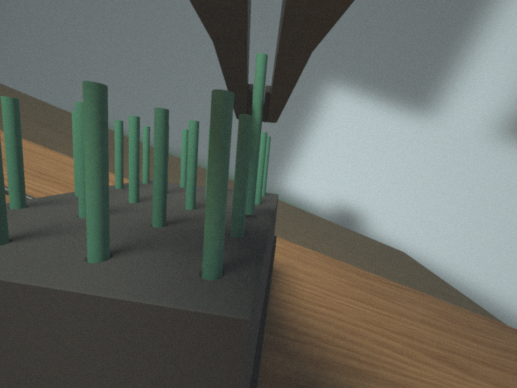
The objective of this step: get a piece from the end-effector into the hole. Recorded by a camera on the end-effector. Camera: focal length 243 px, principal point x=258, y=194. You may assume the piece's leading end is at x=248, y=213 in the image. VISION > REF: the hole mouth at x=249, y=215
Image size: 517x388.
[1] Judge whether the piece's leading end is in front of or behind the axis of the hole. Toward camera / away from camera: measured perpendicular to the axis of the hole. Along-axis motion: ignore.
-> in front
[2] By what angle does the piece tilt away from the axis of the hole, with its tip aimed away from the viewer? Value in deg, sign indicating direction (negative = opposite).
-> 0
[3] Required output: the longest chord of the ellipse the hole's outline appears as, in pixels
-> 11
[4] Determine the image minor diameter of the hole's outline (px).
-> 3
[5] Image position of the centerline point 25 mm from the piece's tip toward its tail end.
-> x=253, y=162
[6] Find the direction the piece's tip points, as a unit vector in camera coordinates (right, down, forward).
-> [-0.09, 0.98, 0.16]
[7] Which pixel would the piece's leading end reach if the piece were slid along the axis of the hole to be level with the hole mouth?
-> x=248, y=217
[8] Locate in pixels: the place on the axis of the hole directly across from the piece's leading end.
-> x=249, y=211
